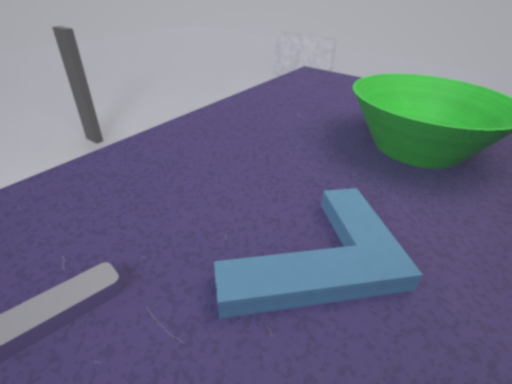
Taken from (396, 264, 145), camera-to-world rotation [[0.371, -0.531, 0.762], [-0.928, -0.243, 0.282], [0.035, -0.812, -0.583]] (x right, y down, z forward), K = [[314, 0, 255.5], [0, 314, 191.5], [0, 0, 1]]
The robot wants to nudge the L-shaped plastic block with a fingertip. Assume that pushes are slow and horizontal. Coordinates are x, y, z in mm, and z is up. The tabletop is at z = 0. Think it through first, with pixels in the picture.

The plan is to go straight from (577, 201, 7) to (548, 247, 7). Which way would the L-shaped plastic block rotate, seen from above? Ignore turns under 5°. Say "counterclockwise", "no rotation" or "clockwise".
Center of mass: (330, 255)
Path: (445, 240) to (365, 250)
The line of the push goes through the center of mass.
That leaves almost no lever to turn it.
Answer: no rotation
